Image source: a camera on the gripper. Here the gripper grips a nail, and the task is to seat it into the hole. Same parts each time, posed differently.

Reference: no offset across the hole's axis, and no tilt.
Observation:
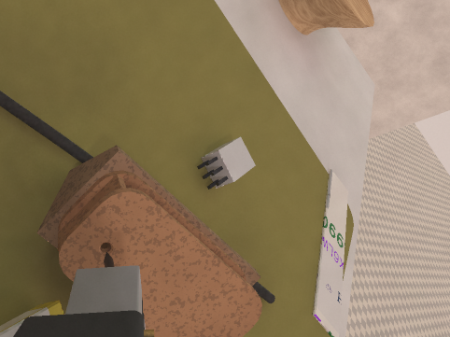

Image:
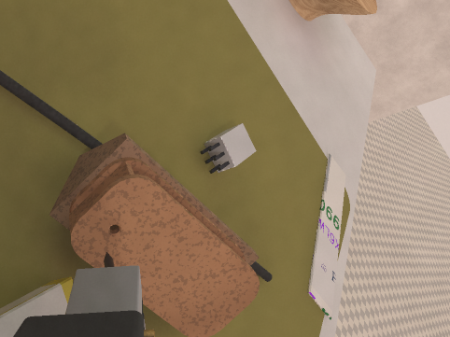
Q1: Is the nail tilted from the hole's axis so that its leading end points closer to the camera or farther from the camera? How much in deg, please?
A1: Farther, 3°

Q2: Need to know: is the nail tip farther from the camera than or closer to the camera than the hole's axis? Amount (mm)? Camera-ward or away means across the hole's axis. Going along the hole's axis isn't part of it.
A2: Closer, 0.8 mm

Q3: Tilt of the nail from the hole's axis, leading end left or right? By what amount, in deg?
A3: Left, 1°

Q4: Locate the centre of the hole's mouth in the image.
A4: (114, 230)

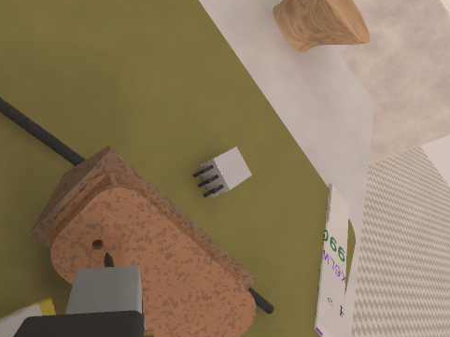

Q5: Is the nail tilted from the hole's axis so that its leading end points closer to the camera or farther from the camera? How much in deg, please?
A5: Closer, 4°

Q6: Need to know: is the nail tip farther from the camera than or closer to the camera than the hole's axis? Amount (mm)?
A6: Farther, 0.9 mm

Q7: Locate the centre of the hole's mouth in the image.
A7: (97, 245)

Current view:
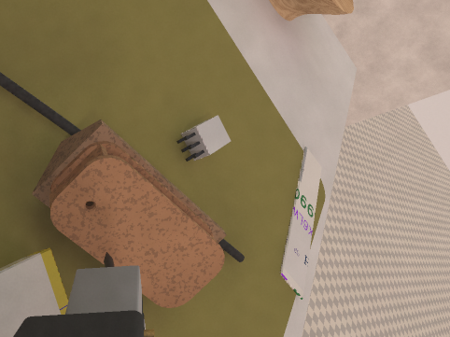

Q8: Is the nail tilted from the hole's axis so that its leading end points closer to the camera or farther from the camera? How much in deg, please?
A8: Farther, 2°

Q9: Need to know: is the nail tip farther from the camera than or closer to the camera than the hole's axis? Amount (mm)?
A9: Closer, 0.2 mm

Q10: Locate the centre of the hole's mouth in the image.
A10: (90, 206)

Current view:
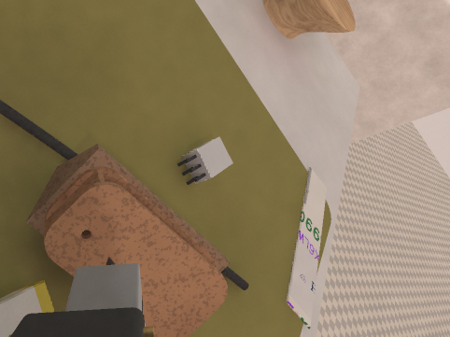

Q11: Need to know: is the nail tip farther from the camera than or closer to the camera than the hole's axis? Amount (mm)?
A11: Closer, 3.3 mm

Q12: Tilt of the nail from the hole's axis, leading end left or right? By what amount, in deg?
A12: Right, 1°

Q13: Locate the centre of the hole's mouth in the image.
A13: (86, 235)

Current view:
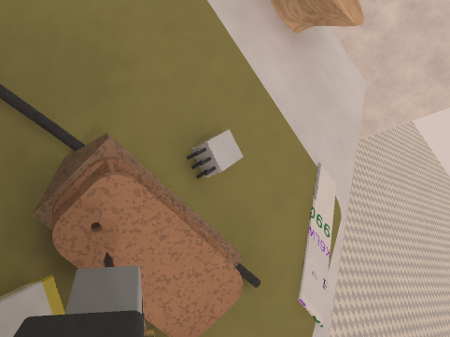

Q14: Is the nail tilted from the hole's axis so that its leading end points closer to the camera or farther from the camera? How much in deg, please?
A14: 0°

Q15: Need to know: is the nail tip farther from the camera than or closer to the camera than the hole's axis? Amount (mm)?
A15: Farther, 0.8 mm

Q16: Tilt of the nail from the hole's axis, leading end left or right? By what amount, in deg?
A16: 0°

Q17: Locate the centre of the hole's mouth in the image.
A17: (96, 228)

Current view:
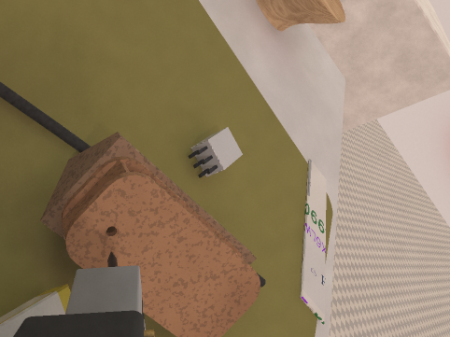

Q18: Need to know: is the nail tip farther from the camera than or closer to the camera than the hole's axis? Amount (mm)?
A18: Farther, 3.0 mm

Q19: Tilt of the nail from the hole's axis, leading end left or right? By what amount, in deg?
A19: Right, 7°

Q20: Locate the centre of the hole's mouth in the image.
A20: (111, 232)

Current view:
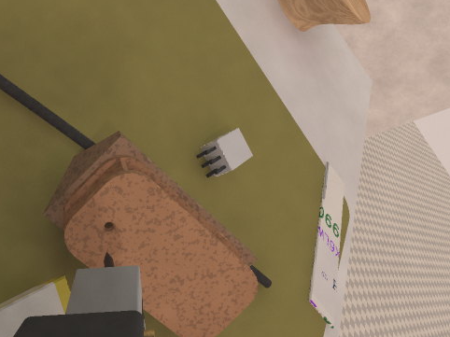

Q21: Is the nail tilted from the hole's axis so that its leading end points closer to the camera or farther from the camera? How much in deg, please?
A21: 0°

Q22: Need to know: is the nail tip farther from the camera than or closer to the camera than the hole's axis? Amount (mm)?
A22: Farther, 1.9 mm

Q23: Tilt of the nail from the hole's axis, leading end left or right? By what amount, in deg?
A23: 0°

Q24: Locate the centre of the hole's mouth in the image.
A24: (109, 227)
